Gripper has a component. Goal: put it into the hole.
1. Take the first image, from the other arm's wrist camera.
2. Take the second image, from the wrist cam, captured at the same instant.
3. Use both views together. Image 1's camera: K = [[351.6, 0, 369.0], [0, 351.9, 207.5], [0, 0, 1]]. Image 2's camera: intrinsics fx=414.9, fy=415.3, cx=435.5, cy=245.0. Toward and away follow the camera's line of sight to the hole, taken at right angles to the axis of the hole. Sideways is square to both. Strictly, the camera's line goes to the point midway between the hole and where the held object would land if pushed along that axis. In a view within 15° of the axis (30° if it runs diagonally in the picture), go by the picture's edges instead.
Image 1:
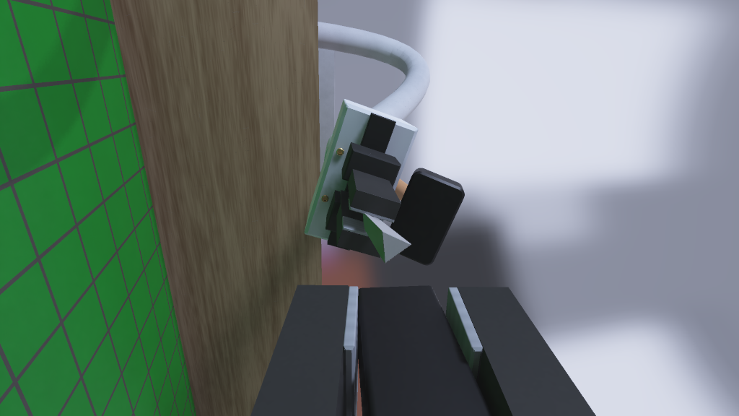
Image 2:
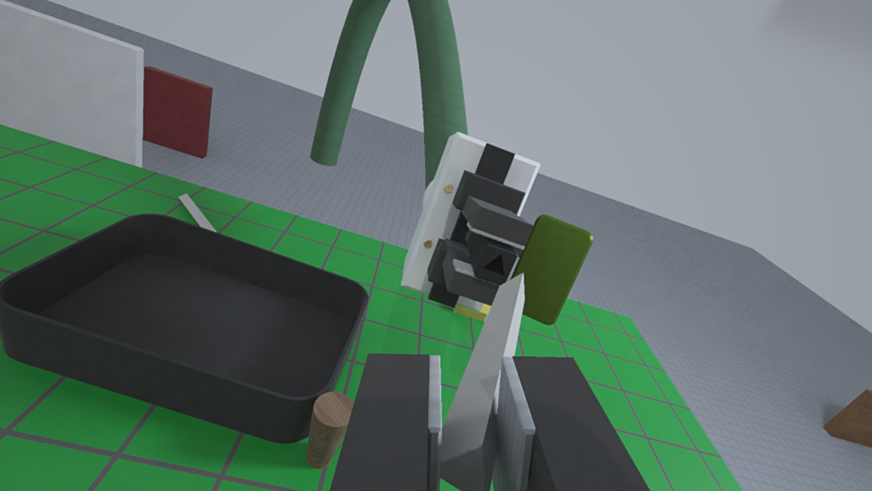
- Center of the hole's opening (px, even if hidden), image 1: (393,314)
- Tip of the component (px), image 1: (392,246)
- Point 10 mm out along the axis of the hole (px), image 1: (387,287)
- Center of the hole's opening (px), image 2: (496,265)
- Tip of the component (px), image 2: (515,285)
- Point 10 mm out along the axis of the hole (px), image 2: (499,275)
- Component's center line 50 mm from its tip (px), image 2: (497,351)
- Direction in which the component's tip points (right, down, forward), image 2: [0.26, -0.19, 0.95]
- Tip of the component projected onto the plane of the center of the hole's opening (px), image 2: (501,257)
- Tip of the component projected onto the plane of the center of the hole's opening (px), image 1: (414,310)

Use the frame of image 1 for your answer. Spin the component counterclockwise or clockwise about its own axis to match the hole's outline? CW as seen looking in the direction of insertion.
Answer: Counterclockwise

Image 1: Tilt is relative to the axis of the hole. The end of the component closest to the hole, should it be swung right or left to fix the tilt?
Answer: It should be swung left.

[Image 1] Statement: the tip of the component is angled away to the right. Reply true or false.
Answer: true

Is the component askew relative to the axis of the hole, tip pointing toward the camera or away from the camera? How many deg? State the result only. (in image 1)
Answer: Toward, 16°

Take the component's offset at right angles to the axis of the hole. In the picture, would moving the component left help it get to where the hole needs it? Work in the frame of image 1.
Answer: Yes

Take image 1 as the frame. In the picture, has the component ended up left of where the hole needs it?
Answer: No

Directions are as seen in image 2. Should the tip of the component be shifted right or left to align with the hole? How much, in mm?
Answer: Left, 3.5 mm

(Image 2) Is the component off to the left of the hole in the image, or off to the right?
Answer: It's off to the right.
